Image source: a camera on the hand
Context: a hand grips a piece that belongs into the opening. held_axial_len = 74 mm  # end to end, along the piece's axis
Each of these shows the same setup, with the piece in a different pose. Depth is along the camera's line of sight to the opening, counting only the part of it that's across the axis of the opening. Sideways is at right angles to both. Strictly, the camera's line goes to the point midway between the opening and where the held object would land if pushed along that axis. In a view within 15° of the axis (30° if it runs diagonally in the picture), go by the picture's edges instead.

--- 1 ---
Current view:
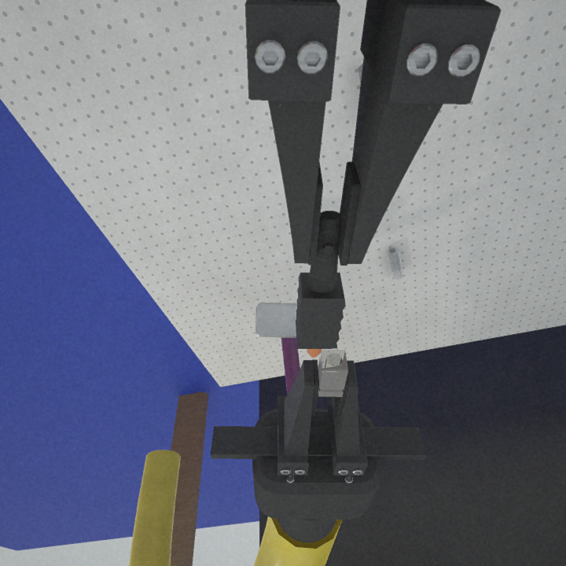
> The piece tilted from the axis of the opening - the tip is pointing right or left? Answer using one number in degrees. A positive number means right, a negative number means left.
0

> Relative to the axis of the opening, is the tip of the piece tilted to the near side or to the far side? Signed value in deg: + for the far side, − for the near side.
0
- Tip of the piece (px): [313, 355]

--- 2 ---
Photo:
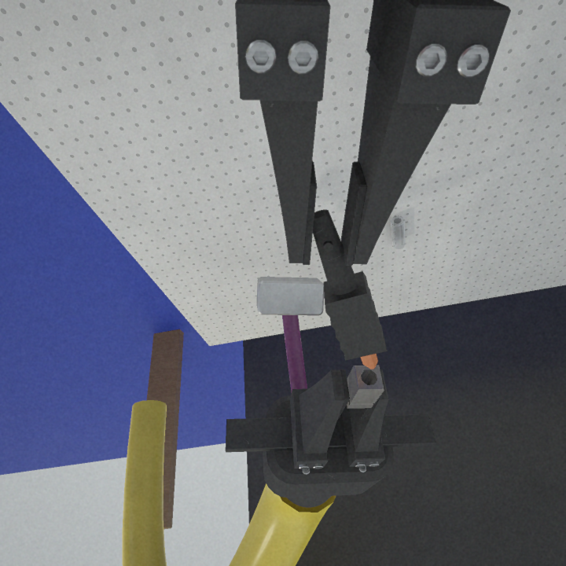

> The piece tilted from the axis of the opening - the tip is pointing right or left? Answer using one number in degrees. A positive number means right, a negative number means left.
31

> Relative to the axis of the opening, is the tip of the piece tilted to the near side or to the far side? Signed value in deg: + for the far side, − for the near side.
-1
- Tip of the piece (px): [372, 366]

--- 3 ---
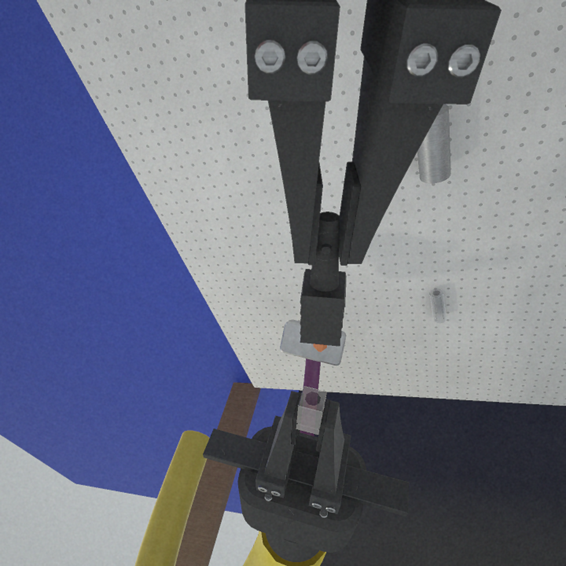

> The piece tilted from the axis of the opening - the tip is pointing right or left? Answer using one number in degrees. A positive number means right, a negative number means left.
2

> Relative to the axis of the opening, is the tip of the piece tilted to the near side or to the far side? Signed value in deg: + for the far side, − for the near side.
4
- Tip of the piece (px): [319, 349]

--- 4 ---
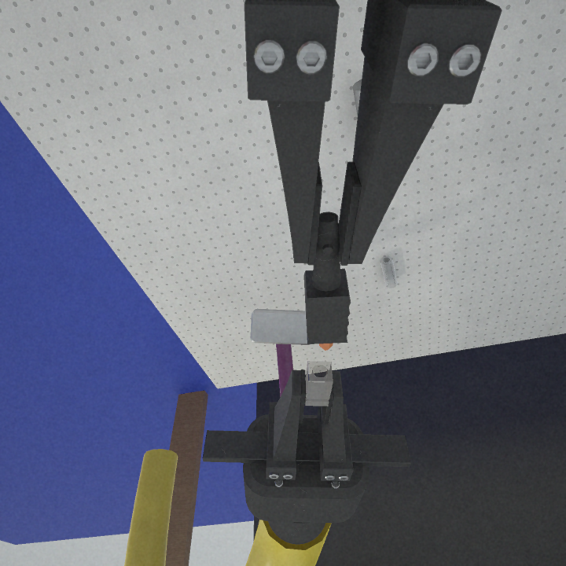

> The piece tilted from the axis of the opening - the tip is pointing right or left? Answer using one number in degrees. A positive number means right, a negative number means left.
5

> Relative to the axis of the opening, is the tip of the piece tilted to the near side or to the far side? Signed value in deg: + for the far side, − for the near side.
5
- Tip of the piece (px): [325, 348]

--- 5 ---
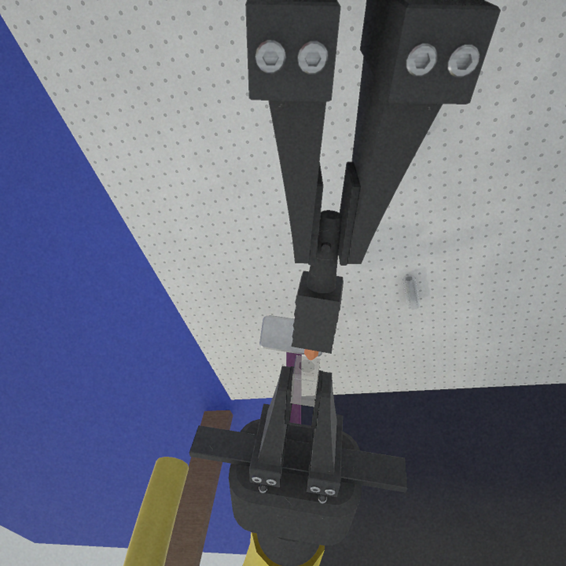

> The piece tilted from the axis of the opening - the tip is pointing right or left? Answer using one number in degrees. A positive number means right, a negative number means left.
-1

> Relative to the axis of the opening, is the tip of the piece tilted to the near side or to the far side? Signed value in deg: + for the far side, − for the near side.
2
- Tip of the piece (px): [310, 357]

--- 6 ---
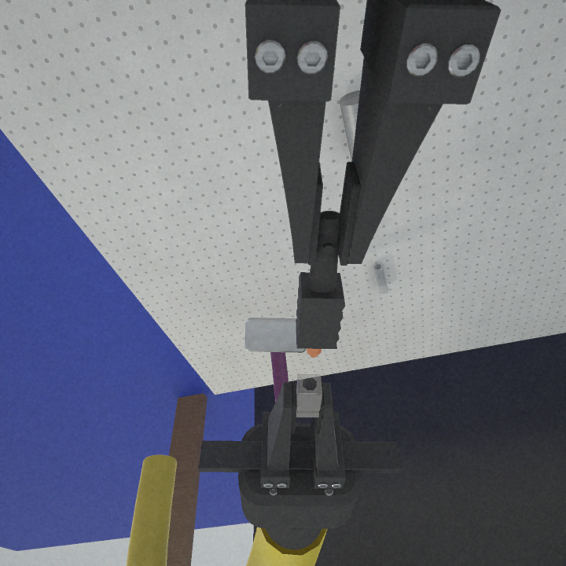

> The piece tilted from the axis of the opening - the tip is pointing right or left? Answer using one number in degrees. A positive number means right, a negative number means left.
0

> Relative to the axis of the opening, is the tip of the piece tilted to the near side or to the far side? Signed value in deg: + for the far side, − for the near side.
0
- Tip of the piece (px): [313, 355]

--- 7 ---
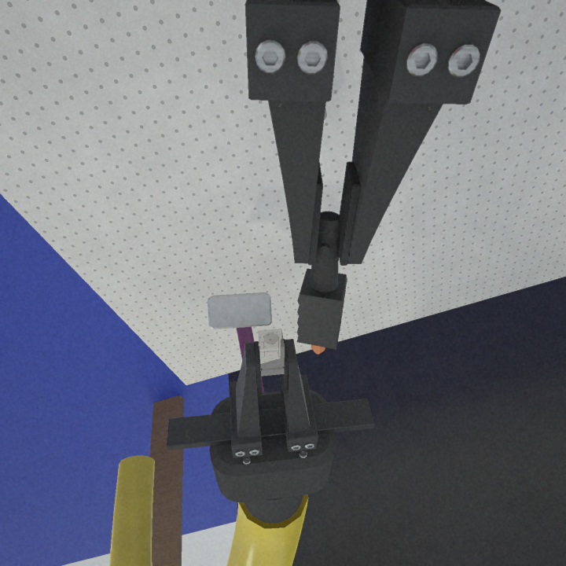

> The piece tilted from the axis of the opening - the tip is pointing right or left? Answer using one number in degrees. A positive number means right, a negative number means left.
1

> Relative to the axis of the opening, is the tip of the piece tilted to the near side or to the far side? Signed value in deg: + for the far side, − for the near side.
2
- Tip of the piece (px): [317, 351]

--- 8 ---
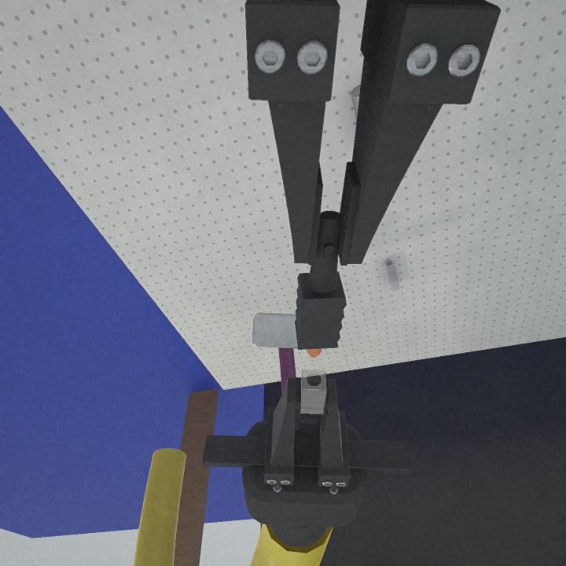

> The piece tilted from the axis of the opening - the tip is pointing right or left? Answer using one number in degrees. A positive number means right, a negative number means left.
-1

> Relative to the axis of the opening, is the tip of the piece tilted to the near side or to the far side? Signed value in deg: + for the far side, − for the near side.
0
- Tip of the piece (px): [313, 355]
